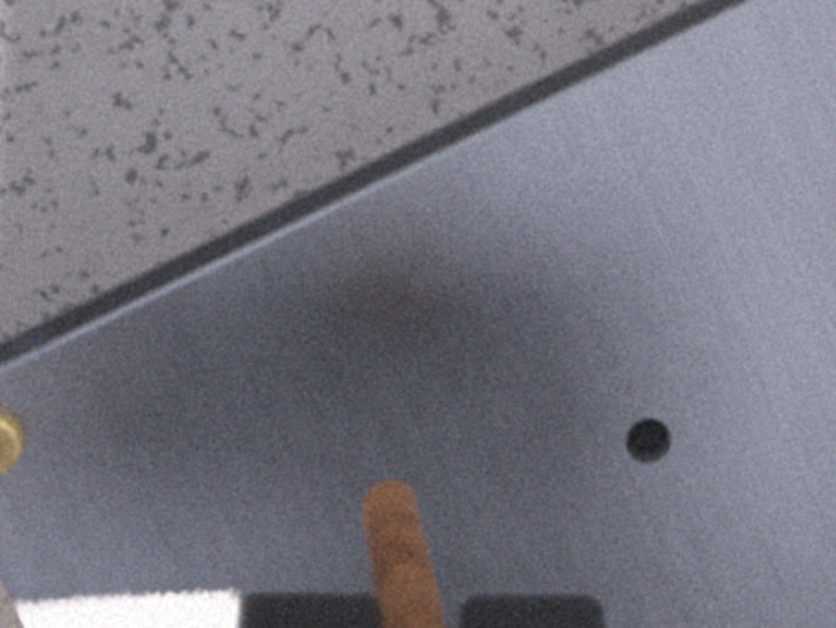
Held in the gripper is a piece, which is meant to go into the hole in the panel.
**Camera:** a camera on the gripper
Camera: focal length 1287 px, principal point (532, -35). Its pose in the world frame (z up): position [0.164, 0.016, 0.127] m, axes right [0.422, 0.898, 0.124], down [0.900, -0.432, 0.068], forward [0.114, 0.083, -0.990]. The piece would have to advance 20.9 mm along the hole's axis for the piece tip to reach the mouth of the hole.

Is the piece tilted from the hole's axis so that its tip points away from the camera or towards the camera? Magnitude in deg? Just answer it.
Towards, 3 degrees
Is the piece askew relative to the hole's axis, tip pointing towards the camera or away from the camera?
Towards
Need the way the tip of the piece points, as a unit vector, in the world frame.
[-0.07, -0.06, -1.00]
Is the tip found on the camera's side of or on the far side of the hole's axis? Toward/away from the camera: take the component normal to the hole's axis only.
Camera's side
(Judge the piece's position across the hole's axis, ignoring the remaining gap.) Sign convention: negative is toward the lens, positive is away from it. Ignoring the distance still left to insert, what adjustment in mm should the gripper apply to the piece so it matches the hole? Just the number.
12
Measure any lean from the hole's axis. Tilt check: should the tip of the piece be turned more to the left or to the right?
right
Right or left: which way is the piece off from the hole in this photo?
It's off to the left.
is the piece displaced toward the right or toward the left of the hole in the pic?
toward the left
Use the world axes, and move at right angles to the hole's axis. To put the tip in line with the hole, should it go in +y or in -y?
+y
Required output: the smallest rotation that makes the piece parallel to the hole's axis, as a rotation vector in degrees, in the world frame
[4, -4, 0]
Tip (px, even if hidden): (388, 503)
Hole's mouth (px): (648, 440)
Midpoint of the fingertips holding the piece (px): (421, 622)
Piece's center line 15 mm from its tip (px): (411, 622)
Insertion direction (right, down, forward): [-0.12, -0.07, 0.99]
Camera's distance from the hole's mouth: 13.0 cm
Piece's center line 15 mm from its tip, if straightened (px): (391, 616)
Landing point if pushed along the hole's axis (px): (385, 393)
